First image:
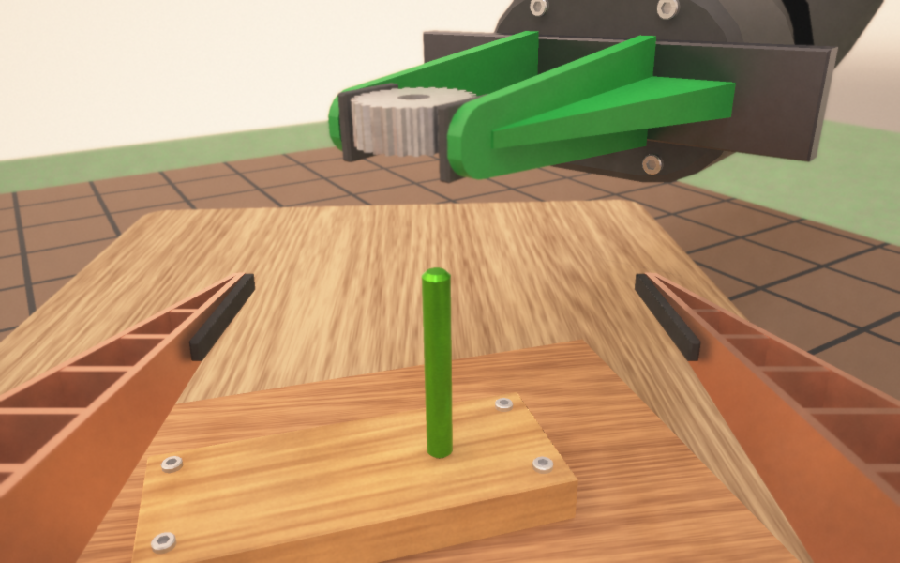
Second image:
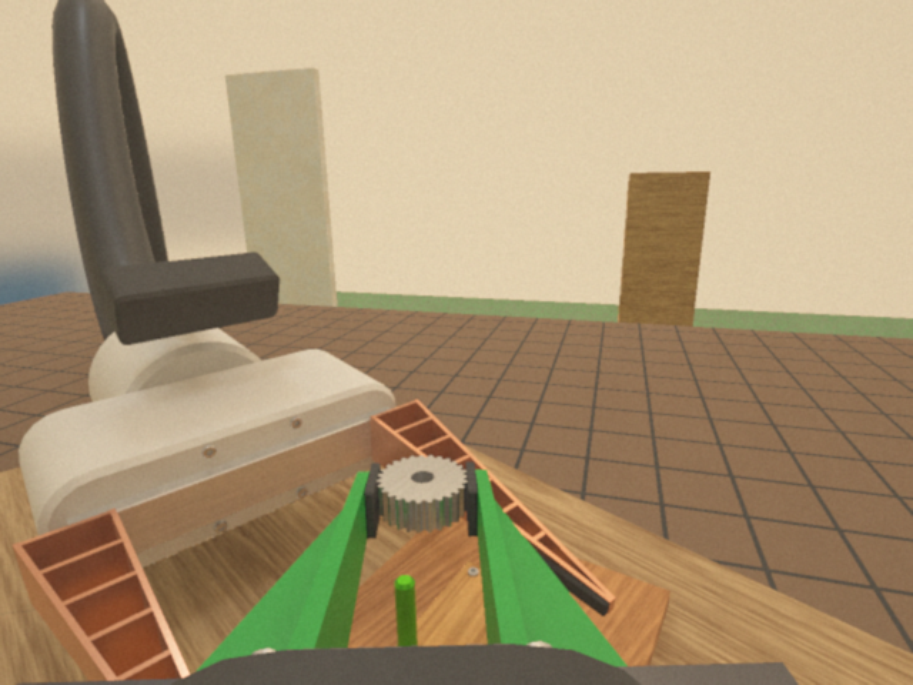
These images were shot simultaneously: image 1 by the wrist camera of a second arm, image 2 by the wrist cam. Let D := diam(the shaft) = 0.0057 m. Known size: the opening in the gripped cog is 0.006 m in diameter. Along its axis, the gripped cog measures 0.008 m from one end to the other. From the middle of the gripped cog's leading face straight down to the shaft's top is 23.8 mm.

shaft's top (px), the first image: (436, 271)
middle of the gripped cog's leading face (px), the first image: (415, 141)
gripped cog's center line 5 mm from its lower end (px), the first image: (414, 114)
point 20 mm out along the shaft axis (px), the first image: (434, 169)
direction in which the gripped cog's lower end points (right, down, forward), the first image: [0.03, 0.91, 0.41]
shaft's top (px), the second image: (404, 579)
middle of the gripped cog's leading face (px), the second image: (423, 505)
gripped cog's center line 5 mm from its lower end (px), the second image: (422, 488)
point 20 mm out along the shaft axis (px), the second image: (401, 515)
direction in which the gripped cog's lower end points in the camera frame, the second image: [0.00, 0.96, 0.28]
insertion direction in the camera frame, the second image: [0.01, 0.96, 0.29]
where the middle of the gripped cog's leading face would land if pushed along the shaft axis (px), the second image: (426, 583)
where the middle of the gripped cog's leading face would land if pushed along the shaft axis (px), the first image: (419, 261)
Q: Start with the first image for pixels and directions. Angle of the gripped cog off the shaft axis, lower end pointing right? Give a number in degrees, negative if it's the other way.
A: 1
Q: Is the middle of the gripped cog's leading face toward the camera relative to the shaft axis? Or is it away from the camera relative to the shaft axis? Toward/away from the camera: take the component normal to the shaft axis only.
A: away
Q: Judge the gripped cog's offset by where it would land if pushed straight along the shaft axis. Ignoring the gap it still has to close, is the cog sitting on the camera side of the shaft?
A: No
